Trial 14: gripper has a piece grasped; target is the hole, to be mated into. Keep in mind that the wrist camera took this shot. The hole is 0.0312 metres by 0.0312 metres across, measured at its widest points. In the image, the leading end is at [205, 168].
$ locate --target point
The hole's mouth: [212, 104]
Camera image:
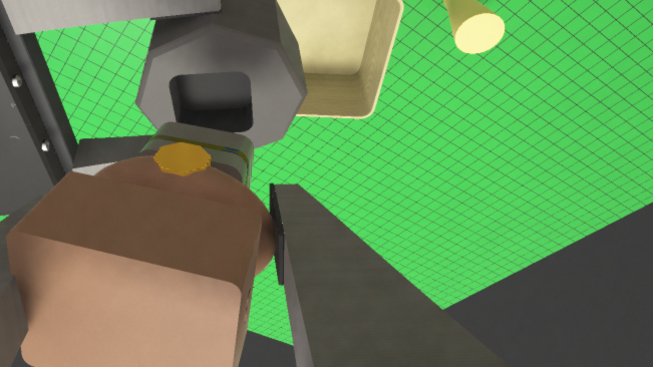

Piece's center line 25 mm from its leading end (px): [179, 217]
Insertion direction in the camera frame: [0.00, -0.63, 0.78]
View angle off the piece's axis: 36 degrees
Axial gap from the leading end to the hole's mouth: 43.3 mm
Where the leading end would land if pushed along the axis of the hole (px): [210, 83]
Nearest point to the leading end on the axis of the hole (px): [207, 190]
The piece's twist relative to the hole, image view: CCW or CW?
CW
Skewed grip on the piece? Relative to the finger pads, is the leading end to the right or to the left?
Right
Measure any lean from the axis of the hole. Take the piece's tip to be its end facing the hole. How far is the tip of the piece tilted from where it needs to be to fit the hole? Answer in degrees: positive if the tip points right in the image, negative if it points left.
+14°
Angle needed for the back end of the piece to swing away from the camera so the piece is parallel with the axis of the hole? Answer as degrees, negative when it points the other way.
15
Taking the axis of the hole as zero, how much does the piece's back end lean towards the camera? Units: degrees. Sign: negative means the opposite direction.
15
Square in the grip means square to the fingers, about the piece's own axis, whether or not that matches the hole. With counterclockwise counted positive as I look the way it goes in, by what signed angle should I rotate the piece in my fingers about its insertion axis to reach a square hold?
6°
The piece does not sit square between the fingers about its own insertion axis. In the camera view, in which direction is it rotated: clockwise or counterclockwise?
Clockwise
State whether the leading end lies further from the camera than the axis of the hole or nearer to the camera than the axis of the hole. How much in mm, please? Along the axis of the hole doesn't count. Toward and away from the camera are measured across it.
10.7 mm nearer
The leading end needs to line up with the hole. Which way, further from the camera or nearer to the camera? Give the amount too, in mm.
10.7 mm further
